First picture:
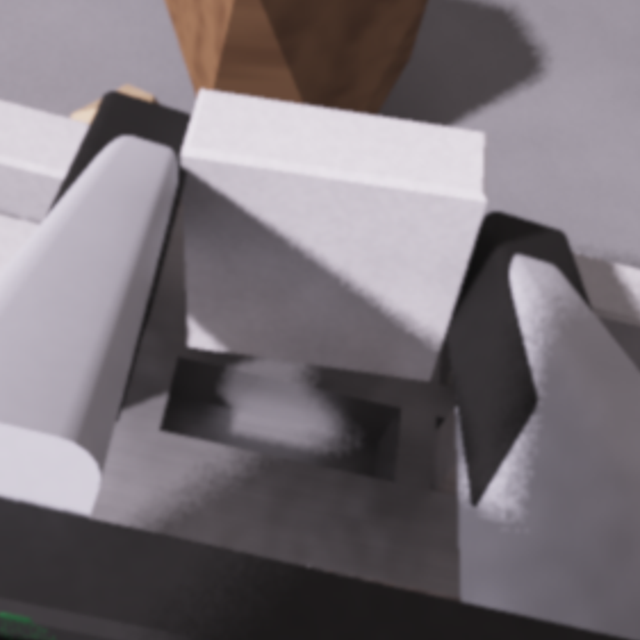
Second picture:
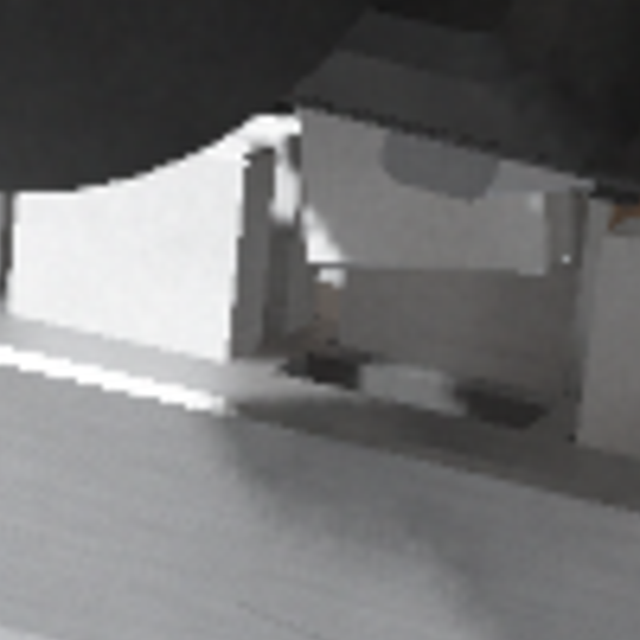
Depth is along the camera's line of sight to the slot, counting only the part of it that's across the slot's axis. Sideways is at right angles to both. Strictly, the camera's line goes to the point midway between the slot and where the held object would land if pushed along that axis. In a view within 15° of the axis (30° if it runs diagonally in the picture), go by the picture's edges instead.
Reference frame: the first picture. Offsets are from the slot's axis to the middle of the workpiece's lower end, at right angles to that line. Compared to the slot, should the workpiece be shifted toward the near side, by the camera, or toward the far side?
Toward the near side, 4.2 mm.
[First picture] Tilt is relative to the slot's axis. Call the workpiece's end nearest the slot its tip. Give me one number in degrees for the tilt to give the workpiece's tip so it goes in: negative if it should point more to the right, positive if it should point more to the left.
+10°
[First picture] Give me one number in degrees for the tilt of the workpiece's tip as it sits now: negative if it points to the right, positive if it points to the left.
-10°
